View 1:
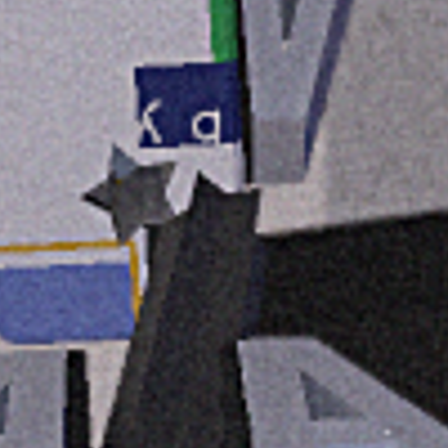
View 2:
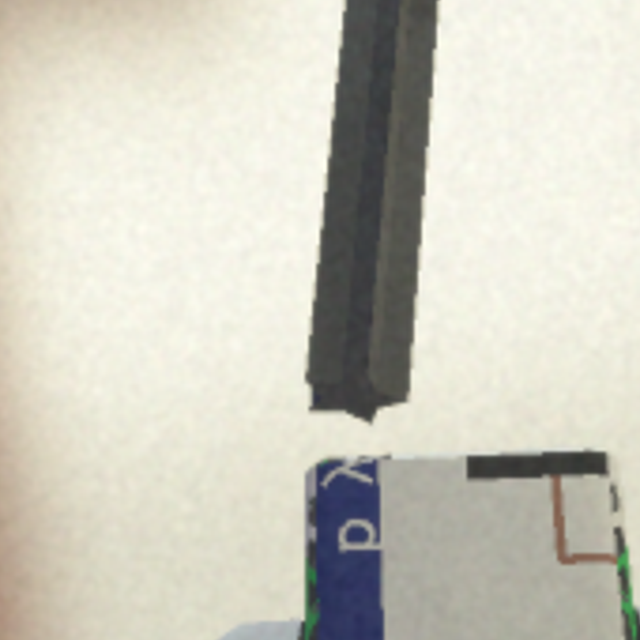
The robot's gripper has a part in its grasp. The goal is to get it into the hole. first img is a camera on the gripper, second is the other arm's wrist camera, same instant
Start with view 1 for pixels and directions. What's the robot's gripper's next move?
Swing the part's rear end 6° right, pivoting on its leading end. Move the part 5.9 mm left and 0.8 mm away from the camera. Then slide it straight in.
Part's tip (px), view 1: (219, 222)
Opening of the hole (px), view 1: (133, 195)
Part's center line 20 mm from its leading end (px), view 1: (200, 310)
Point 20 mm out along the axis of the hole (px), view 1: (138, 274)
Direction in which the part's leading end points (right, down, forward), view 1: [0.17, -0.13, 0.98]
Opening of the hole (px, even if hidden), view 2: (443, 559)
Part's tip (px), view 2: (352, 399)
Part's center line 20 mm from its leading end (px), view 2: (373, 164)
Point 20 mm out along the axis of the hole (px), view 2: (431, 306)
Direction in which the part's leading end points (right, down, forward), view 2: [-0.09, 0.84, -0.54]
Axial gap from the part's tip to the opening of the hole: 12.1 mm
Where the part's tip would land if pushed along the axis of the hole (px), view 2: (356, 556)
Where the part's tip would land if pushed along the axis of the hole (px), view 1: (211, 176)

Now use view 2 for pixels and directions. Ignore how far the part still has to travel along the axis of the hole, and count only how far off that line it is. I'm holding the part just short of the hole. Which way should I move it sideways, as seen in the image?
Right.

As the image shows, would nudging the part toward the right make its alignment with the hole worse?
No
